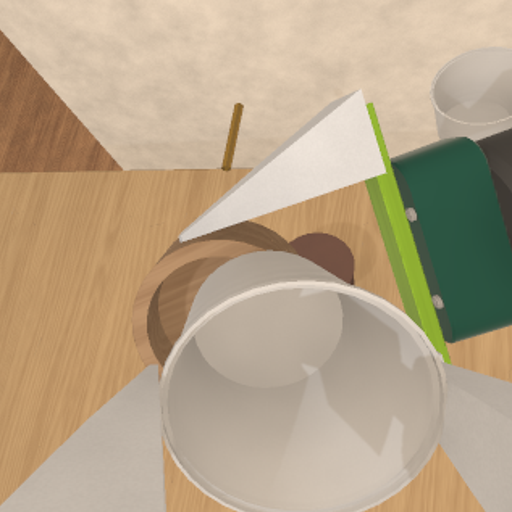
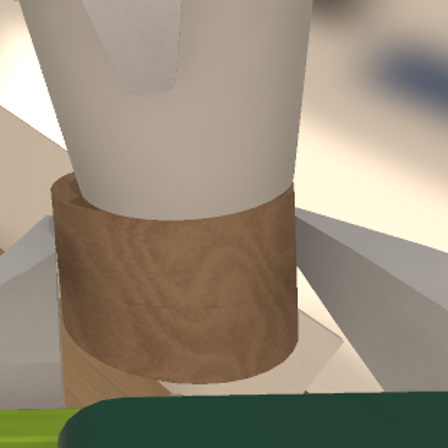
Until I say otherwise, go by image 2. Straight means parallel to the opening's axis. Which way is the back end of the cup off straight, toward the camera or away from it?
Toward the camera, by 8°.
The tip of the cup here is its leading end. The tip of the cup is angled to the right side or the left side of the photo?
It is angled to the right side.
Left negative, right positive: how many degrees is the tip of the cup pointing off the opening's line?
3°
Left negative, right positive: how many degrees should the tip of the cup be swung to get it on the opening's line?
-3°
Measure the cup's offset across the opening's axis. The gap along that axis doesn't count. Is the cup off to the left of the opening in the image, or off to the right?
It's off to the right.
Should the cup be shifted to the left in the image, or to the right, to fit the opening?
It should be shifted to the left.
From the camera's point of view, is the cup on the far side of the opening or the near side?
The near side
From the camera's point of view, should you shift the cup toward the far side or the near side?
The far side
